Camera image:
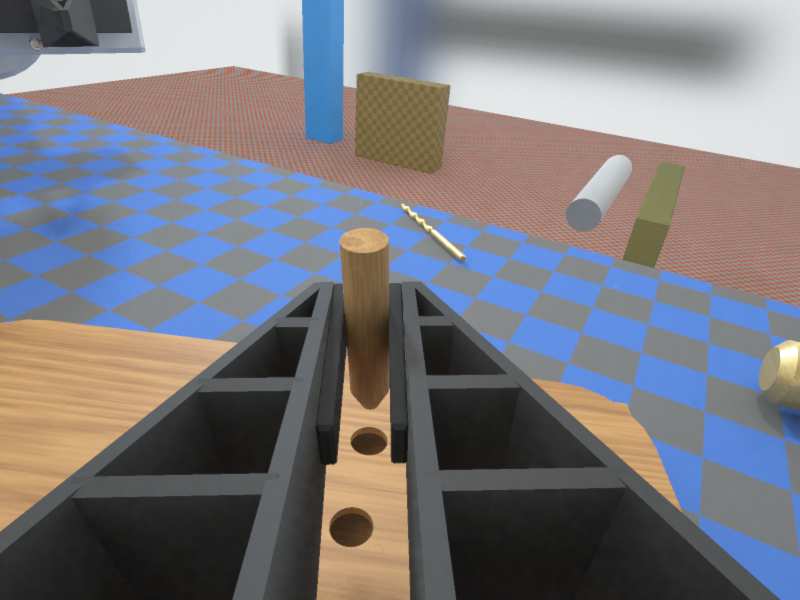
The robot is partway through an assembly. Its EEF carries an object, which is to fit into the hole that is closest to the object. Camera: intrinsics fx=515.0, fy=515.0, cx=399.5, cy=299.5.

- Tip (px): (370, 403)
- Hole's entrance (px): (351, 526)
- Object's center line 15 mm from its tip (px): (367, 327)
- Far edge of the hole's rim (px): (352, 507)
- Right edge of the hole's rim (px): (373, 526)
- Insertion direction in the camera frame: [-0.07, 0.85, 0.53]
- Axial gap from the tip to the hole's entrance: 29.4 mm
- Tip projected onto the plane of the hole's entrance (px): (364, 521)
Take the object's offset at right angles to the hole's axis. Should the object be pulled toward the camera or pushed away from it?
pulled
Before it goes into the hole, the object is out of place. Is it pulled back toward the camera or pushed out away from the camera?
Pushed out
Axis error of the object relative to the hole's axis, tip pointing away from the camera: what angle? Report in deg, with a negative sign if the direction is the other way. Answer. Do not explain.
5
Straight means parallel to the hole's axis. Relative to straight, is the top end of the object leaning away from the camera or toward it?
It leans 5 degrees toward the camera.
